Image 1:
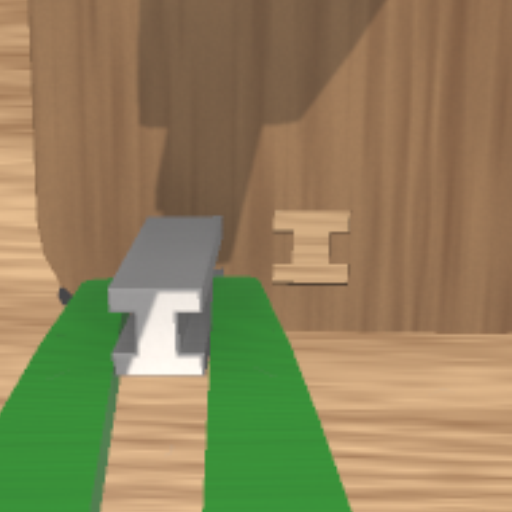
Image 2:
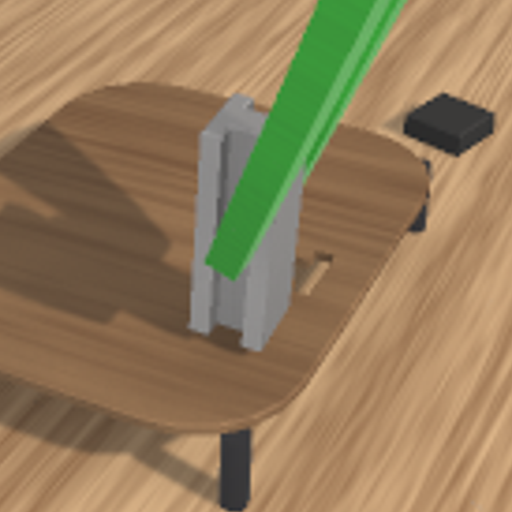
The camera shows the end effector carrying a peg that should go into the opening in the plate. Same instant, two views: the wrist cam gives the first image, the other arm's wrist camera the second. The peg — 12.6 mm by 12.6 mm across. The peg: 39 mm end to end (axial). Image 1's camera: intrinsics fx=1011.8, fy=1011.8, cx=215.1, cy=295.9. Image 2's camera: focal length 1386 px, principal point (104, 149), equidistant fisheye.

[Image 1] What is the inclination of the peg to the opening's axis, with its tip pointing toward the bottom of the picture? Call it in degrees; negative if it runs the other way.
-4

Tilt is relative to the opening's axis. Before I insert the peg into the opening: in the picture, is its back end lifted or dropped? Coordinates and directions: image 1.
Dropped

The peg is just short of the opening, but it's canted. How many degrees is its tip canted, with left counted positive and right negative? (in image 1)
-2°

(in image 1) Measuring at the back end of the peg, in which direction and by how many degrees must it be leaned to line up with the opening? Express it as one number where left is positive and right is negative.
-2°

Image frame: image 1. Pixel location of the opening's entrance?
(311, 248)

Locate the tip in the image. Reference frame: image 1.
(186, 251)

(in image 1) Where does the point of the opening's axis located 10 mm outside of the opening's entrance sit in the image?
(314, 261)

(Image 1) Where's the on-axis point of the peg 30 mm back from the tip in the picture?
(164, 311)

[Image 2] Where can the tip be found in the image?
(239, 319)

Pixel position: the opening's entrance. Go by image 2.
(287, 265)

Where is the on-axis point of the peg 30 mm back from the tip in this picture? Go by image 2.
(252, 171)

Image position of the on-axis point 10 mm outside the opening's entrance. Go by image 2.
(290, 218)

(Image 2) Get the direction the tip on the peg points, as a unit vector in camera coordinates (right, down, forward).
[-0.01, 0.83, 0.56]

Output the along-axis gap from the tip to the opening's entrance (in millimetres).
2.7 mm

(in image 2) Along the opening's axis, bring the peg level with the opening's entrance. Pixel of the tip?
(239, 332)

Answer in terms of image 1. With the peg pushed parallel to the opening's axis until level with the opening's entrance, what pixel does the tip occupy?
(187, 248)
